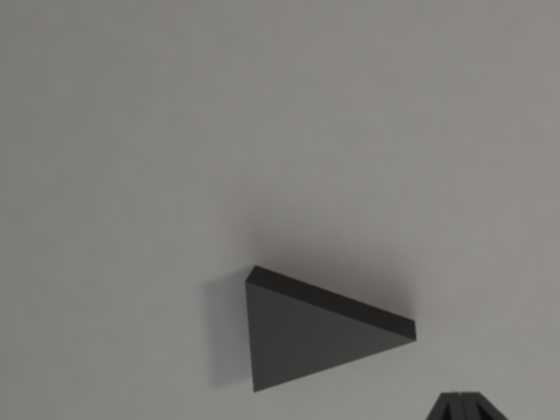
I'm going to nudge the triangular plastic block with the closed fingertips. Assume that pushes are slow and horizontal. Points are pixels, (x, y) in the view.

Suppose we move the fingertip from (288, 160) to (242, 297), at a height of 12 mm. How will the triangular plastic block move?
It slides, and turns counterclockwise by about 25° (seen from above).

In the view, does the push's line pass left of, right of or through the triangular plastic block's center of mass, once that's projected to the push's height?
Left of it

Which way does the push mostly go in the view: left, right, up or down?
down
